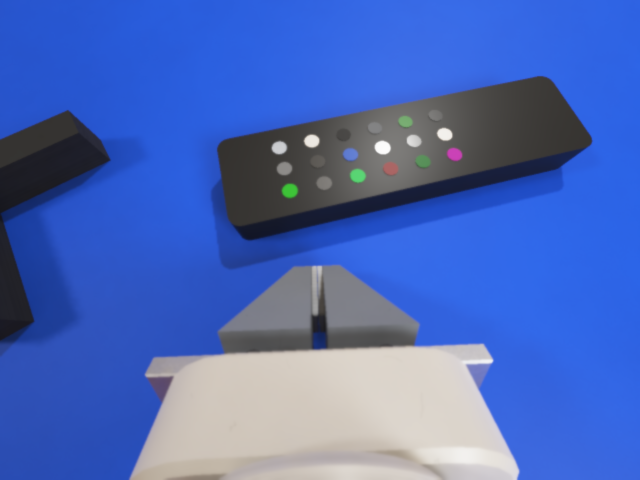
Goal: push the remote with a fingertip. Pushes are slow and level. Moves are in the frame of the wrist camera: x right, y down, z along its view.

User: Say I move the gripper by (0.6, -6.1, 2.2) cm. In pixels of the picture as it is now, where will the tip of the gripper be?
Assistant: (329, 149)

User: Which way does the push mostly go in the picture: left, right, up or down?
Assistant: up

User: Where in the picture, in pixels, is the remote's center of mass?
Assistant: (400, 154)

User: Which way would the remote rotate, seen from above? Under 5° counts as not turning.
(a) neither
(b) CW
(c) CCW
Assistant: b

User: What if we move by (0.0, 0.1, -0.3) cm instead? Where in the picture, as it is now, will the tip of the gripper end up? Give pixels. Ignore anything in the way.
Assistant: (317, 277)

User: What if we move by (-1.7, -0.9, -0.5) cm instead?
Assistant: (276, 254)

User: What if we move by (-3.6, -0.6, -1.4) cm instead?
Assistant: (224, 263)
